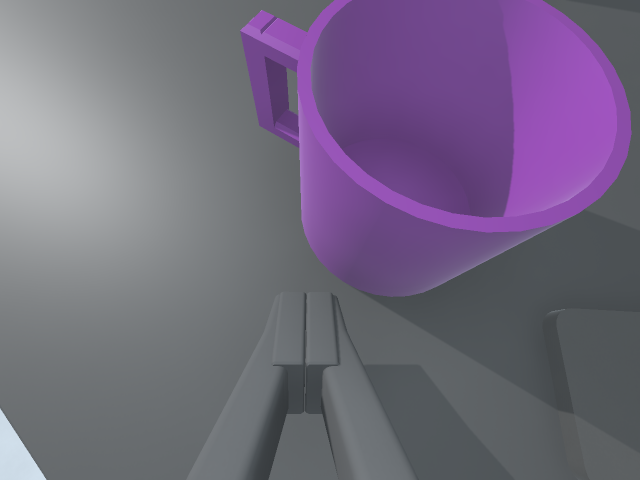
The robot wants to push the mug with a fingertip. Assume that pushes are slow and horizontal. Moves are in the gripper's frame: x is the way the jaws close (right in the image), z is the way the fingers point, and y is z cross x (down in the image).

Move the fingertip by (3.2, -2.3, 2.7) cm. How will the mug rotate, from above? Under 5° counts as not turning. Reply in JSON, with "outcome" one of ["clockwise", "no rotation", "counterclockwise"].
{"outcome": "counterclockwise"}

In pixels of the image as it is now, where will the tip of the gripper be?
(385, 229)
